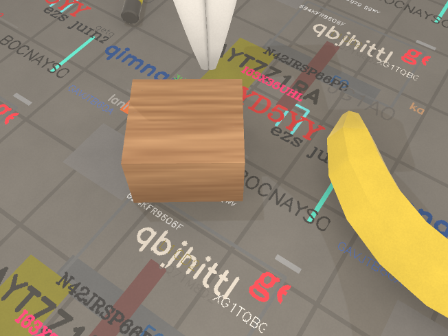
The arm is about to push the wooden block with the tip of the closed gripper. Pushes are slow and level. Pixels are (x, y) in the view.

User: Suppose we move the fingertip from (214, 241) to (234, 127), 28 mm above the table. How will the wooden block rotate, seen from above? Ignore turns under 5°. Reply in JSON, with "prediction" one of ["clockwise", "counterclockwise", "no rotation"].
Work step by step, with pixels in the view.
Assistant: In the view, it goes mostly up.
The center of mass is at (188, 140). Projected to the push's height, it's at (187, 131).
The push's line passes right of the center of mass.
Pushing up, right of the center of mass, turns it counterclockwise.
Answer: {"prediction": "counterclockwise"}
